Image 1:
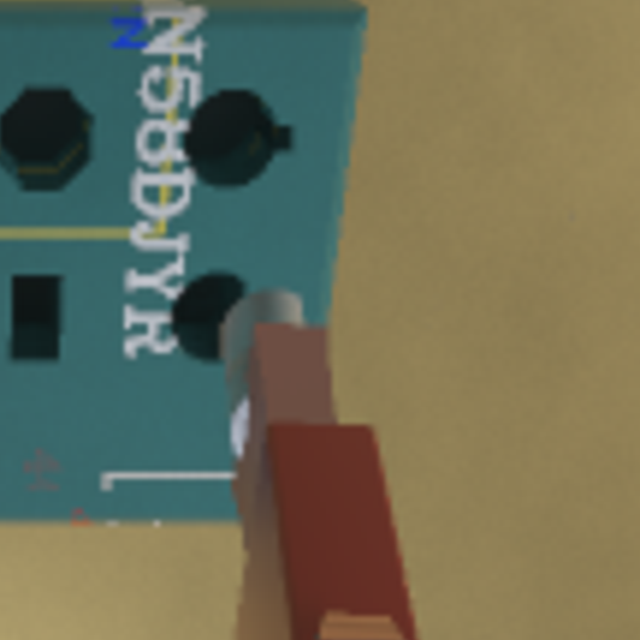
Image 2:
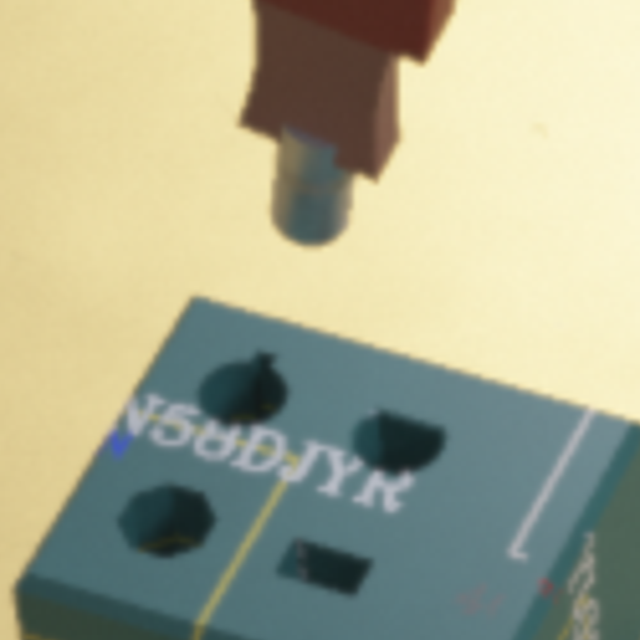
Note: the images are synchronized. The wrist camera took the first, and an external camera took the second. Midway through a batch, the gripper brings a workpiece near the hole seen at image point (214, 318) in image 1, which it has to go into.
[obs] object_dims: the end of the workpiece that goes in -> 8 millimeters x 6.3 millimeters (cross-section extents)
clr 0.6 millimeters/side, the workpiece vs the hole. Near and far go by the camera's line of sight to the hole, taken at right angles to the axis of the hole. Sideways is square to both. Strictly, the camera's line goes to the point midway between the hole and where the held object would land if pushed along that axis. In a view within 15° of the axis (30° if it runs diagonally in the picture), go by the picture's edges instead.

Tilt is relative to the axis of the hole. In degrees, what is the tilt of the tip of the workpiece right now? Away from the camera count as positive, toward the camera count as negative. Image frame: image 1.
-6.1°

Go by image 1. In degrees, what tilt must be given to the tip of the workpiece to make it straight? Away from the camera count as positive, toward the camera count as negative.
+6.1°

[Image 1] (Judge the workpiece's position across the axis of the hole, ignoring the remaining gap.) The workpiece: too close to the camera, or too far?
Too close

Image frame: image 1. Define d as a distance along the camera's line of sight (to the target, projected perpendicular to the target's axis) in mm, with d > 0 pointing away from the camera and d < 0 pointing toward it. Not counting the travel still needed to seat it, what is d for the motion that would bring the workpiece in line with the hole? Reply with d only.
6.4

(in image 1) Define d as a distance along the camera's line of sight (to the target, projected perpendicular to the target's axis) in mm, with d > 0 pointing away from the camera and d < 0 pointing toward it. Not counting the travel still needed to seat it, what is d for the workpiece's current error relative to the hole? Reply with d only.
-6.4

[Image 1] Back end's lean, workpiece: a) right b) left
b

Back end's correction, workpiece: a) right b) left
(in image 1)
a

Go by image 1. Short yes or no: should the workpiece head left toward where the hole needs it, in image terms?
Yes

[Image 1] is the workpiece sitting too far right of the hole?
yes
